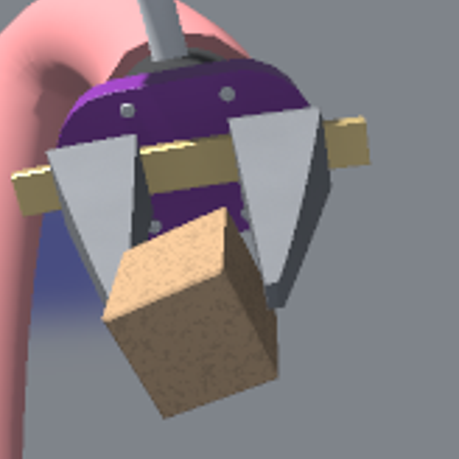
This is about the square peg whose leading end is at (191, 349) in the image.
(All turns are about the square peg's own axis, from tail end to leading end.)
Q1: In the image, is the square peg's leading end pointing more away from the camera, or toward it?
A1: Toward
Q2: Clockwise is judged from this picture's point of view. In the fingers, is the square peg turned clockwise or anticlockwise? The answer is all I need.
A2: Anticlockwise
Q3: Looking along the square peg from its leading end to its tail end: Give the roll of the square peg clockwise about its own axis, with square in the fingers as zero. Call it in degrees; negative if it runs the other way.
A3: -18
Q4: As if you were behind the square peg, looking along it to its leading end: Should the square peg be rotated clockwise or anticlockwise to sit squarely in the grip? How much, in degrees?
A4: 18 deg anticlockwise
